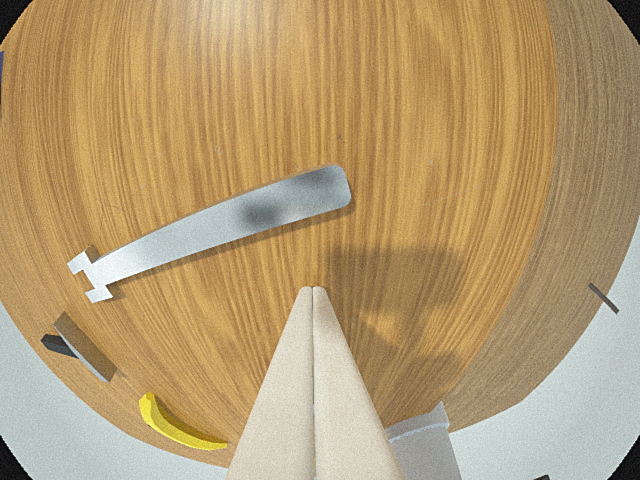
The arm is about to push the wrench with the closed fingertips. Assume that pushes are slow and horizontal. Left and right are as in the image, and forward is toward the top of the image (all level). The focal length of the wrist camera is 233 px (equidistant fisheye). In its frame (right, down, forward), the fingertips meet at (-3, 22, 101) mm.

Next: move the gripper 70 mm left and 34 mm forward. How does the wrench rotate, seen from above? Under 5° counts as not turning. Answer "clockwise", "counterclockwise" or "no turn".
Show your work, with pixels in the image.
The push goes from (312, 290) to (152, 223).
In the image, it goes mostly left.
The center of mass is at (144, 251).
The push's line passes above the center of mass.
Pushing left, above the center of mass, turns it counterclockwise.
Answer: counterclockwise
